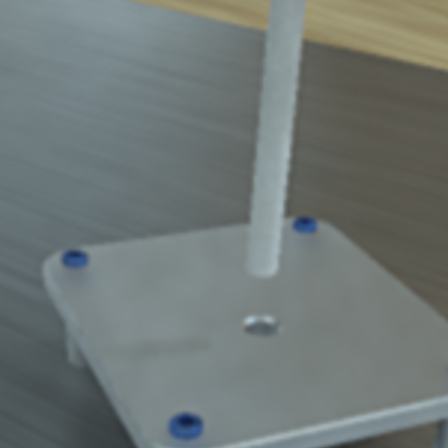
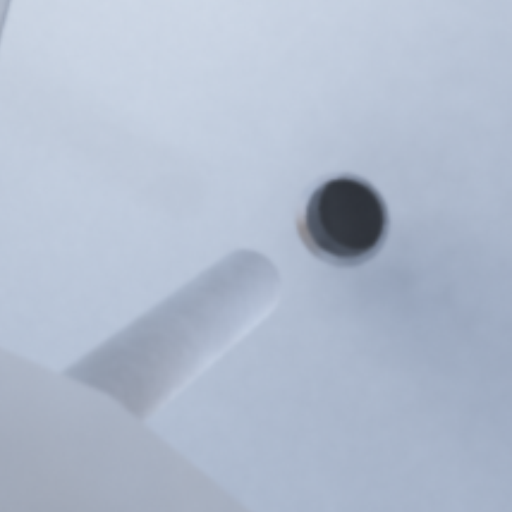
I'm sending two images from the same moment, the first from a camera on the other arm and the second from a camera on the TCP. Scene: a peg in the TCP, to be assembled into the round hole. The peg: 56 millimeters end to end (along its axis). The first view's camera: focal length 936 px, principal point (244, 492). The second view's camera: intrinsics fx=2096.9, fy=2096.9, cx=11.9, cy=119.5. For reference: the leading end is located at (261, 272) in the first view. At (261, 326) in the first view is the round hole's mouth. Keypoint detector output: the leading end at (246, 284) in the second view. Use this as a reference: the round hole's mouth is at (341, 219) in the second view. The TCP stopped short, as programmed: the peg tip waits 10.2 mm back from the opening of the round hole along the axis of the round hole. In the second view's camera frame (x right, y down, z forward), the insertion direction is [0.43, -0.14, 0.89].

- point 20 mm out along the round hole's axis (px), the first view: (268, 193)
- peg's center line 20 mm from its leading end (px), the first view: (276, 121)
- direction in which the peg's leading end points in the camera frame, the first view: [-0.08, 0.81, 0.57]
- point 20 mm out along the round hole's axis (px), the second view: (233, 288)
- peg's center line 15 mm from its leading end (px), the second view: (172, 343)
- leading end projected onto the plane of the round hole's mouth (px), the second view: (300, 250)
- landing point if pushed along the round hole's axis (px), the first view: (258, 337)
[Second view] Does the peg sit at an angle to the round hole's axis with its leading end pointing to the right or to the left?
left
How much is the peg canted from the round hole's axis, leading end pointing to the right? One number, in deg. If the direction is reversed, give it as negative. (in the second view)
-4
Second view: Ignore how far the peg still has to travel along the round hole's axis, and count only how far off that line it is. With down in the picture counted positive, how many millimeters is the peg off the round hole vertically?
2.1 mm
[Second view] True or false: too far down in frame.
True
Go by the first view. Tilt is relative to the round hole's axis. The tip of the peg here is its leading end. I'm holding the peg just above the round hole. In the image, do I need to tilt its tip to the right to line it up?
Yes
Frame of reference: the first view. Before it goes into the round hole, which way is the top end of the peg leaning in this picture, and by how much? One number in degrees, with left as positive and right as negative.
-3°
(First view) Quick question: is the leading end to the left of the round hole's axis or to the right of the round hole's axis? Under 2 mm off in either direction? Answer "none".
none
